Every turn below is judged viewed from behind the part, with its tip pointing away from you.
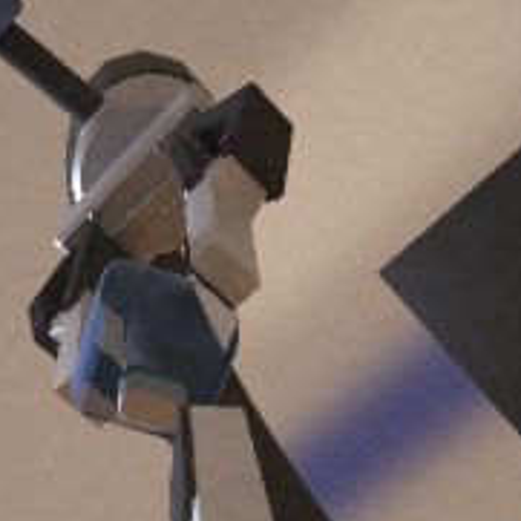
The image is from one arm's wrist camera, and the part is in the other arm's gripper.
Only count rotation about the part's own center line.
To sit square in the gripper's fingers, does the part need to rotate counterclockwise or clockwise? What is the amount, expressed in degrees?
Counterclockwise, 26°

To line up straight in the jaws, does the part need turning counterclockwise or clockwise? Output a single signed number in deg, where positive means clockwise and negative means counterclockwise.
-26
